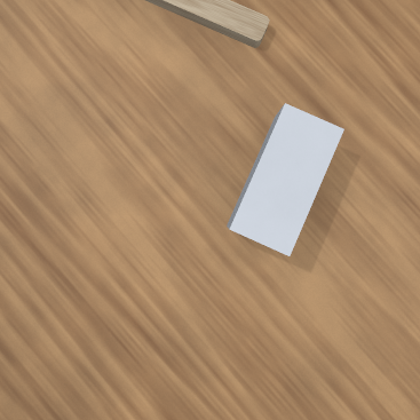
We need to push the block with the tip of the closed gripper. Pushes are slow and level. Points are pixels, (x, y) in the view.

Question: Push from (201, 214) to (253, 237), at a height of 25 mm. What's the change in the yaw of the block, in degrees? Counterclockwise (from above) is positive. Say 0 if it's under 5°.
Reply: 23
